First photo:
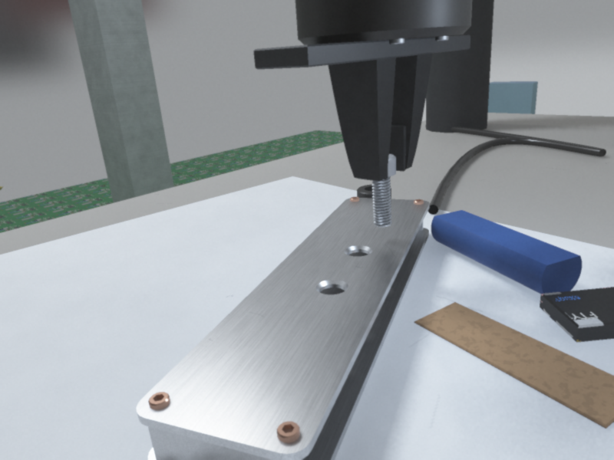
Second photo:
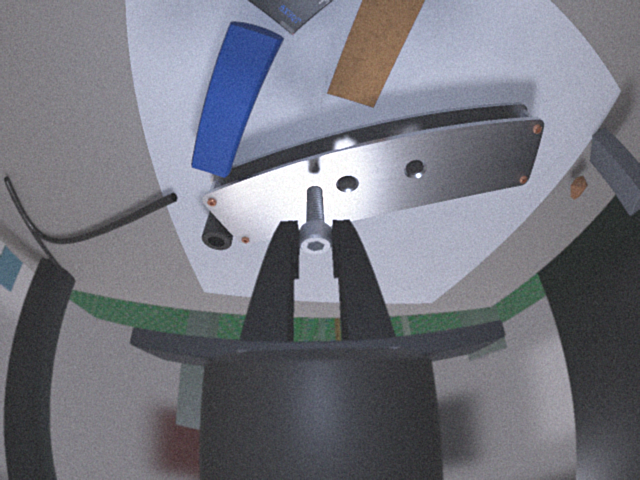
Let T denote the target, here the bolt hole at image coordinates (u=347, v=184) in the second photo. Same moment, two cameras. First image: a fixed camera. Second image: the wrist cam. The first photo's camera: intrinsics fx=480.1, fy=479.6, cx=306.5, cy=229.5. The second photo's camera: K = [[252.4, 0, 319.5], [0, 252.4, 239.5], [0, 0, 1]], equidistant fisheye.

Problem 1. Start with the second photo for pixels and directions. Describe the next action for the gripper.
Shift the grasped screw 15.2 mm to the right and 4.0 mm away from the viewer. Then push it straight in.
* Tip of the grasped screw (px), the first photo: [382, 224]
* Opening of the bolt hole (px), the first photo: [358, 250]
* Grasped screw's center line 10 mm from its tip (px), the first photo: [381, 202]
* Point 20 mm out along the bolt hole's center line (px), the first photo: [356, 205]
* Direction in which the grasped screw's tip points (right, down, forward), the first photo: [0.08, 0.94, 0.34]
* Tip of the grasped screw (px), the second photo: [314, 190]
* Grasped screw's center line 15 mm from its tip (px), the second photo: [315, 216]
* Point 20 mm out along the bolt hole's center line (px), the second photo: [351, 215]
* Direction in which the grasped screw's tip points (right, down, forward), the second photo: [-0.02, -0.81, 0.58]
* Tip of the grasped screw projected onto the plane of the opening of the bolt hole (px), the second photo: [314, 180]
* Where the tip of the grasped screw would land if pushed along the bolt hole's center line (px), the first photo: [383, 239]
